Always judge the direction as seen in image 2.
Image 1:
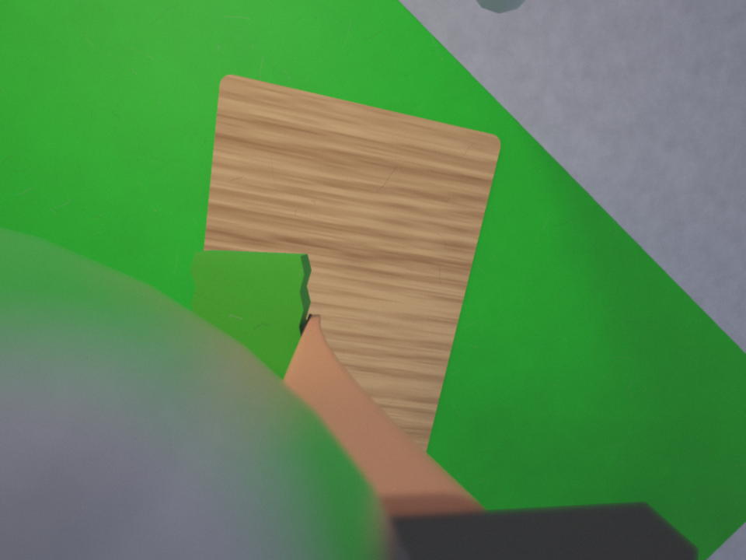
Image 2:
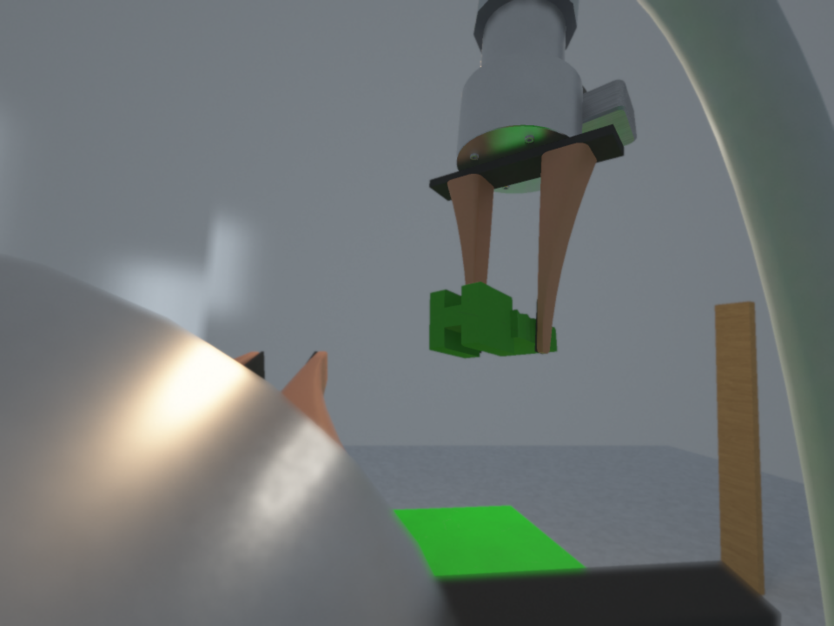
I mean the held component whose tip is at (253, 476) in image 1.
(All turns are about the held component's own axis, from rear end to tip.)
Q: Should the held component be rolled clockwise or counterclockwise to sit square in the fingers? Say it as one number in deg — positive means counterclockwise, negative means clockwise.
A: -5.5
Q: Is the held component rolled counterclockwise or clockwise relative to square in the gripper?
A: Counterclockwise
